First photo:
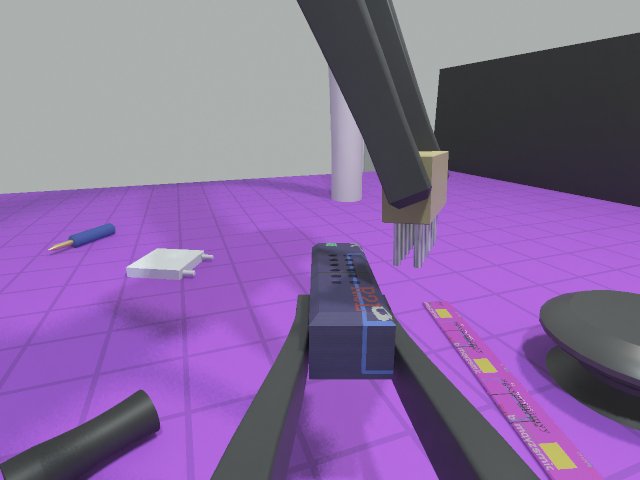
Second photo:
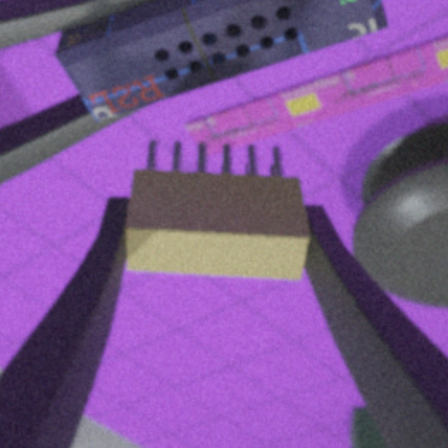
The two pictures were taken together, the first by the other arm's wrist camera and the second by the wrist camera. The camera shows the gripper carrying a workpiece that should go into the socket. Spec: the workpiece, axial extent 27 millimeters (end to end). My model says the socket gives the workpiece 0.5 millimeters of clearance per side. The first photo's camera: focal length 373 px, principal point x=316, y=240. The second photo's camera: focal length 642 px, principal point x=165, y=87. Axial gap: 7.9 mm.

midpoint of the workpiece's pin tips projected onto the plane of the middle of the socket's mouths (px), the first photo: x=414, y=278
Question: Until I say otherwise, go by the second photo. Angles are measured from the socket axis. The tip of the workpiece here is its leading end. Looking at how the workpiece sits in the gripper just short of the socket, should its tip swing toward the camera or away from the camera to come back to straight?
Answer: Its tip should swing 2° toward the camera.
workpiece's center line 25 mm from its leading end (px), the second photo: x=215, y=247
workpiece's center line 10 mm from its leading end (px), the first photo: x=417, y=216
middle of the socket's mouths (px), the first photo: x=342, y=266
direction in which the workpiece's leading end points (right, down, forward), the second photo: [0.05, -0.57, 0.82]
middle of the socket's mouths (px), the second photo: x=226, y=45
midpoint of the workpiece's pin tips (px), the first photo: x=416, y=251
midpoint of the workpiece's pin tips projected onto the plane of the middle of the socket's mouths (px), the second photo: x=213, y=130
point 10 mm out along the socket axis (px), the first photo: x=343, y=235
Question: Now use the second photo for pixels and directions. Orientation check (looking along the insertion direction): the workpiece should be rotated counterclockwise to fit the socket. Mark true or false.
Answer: True
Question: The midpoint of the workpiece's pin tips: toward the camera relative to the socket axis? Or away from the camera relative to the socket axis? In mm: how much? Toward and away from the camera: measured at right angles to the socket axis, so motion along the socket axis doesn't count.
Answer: away, 22.1 mm
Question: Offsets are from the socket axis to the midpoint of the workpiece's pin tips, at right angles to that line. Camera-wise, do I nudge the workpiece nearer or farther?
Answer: nearer
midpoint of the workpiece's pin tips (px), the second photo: x=213, y=155
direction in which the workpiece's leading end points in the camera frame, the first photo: [0.04, 0.97, 0.25]
